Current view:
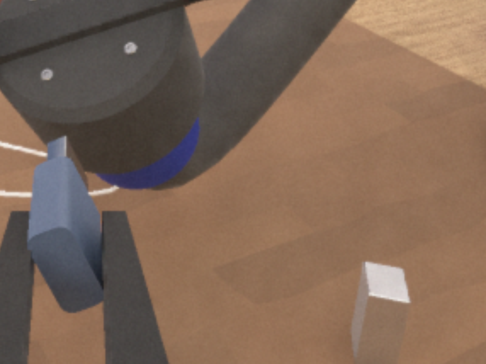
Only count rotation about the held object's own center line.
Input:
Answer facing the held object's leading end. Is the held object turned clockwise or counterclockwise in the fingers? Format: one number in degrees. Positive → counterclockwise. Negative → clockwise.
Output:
-25
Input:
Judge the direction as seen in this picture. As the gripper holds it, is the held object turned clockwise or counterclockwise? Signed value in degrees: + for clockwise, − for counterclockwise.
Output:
-25
